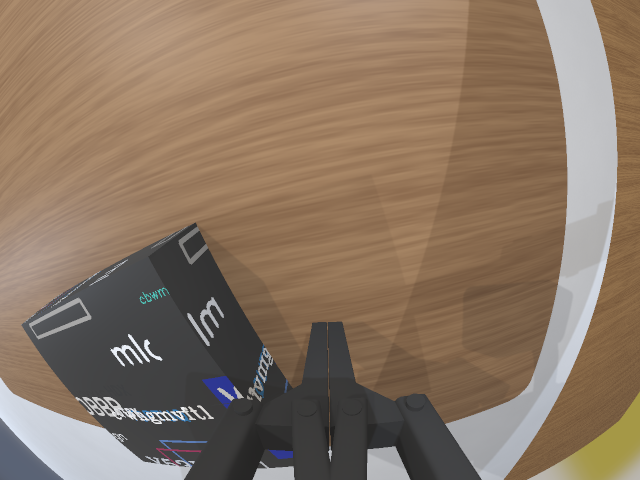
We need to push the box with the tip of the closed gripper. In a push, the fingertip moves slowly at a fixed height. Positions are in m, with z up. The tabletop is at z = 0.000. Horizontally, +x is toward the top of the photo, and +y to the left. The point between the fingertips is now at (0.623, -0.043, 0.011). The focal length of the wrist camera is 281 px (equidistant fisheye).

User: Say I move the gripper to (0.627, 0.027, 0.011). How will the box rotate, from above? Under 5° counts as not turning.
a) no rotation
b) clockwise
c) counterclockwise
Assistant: c

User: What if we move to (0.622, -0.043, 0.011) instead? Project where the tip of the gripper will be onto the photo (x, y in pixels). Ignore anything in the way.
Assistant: (327, 339)
